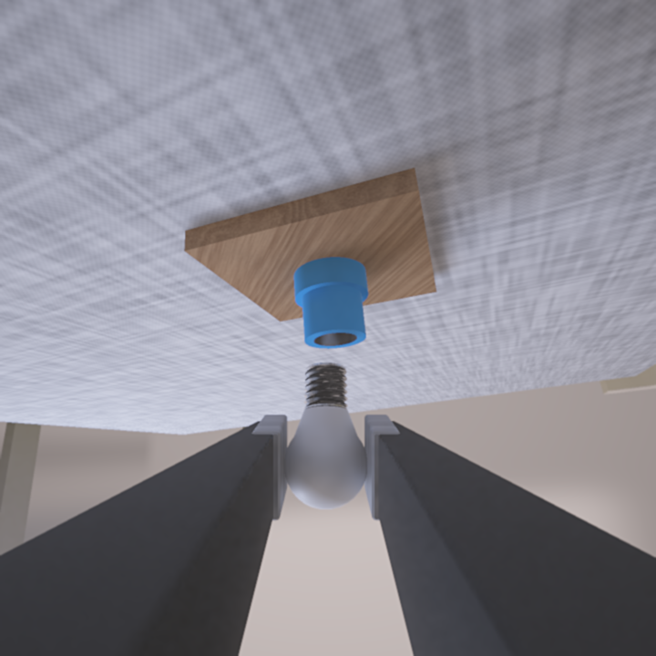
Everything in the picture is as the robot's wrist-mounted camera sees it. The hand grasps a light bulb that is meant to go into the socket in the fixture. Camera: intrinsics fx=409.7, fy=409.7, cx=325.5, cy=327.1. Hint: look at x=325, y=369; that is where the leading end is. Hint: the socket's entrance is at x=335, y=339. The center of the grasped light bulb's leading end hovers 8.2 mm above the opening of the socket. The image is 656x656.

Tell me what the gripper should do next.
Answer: Tilt the light bulb's back end 4° right and 6° to the far side, pivoting on its leading end. Shift the light bulb 3.4 mm right and 0.6 mm to the near side. Then push it straight in.
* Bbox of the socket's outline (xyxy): [313, 332, 357, 346]
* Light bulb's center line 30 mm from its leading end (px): x=325, y=483
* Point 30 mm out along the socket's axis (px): x=345, y=448
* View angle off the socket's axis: 73°
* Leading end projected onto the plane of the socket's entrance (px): x=323, y=341
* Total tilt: 7°
